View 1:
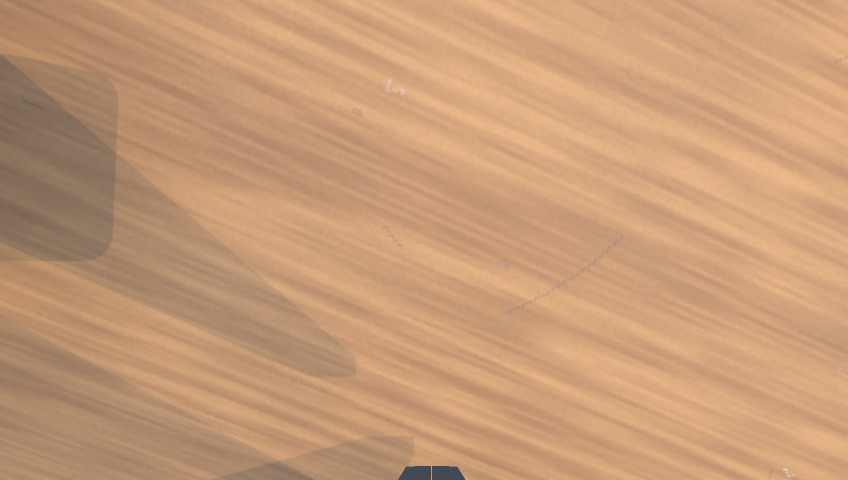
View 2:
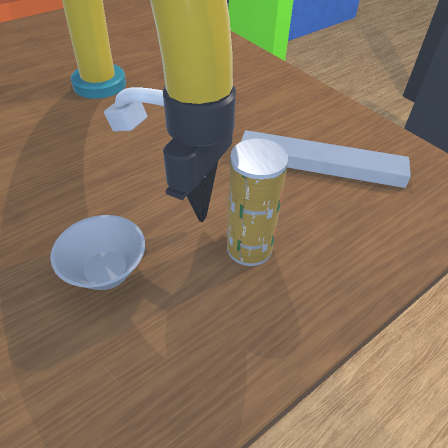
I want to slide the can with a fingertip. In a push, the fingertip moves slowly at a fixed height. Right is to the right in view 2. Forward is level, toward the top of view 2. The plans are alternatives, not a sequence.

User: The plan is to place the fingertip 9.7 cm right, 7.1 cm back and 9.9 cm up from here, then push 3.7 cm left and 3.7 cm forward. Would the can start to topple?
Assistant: Yes.

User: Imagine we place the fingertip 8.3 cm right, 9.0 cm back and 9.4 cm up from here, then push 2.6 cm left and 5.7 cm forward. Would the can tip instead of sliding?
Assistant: Yes.

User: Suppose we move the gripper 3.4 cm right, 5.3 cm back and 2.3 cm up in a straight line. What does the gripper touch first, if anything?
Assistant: The can
